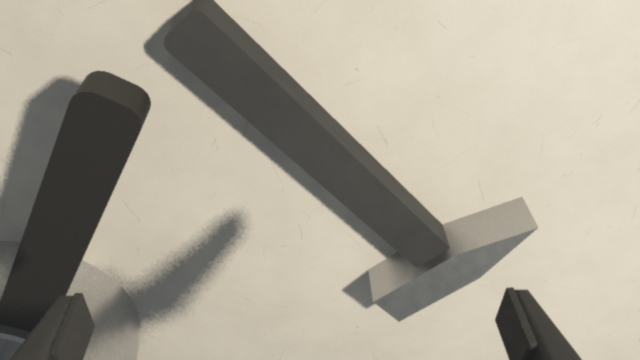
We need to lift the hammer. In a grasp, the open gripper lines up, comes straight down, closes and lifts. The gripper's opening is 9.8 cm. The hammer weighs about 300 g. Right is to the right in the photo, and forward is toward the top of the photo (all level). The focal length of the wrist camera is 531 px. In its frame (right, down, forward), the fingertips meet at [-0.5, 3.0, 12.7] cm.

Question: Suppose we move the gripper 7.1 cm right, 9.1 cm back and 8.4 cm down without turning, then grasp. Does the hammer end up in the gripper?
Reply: No

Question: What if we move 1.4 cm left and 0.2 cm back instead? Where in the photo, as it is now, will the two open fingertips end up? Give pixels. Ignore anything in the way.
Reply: [31, 316] and [440, 310]
